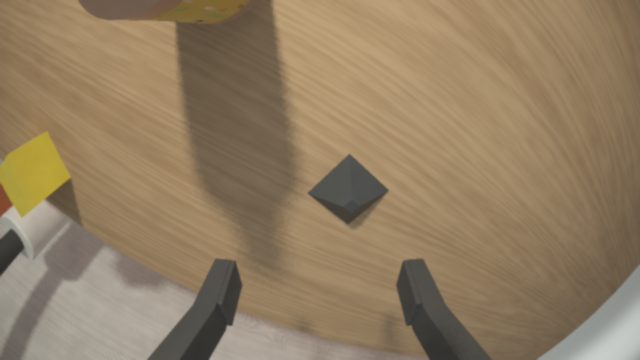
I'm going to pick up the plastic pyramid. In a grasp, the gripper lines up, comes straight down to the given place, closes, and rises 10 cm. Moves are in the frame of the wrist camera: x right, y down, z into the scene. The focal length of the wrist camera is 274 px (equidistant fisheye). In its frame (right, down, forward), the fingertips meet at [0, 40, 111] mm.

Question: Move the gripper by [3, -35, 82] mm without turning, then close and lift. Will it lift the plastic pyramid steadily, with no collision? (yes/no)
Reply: no

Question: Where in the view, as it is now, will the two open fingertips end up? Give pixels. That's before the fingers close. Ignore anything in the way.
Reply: [274, 186] and [371, 186]

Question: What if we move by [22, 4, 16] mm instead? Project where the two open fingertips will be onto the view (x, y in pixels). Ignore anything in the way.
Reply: [293, 270] and [430, 266]

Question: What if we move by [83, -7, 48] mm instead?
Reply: [400, 234] and [492, 228]
